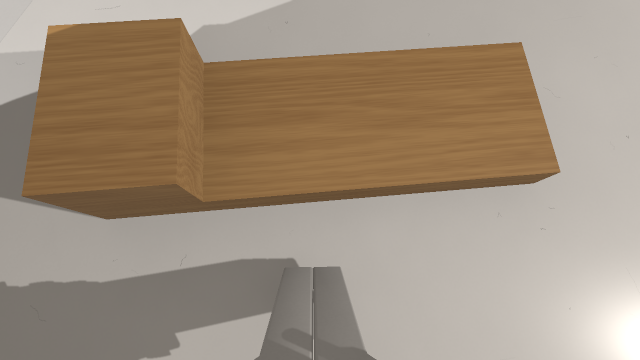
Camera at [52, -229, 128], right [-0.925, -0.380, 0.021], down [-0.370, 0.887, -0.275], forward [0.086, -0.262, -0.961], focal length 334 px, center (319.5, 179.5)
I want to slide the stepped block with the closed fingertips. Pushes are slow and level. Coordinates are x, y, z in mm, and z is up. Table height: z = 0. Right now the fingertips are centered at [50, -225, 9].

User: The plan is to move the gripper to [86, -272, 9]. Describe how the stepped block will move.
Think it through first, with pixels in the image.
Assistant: The push goes from [312, 287] to [273, 131].
In the image, it goes mostly up.
The center of mass is at [274, 125]. Projected to the push's height, it's at [276, 130].
The push's line passes through the center of mass.
Pushing up, through the center of mass, slides it with almost no turn.
Answer: It slides along with almost no turn.
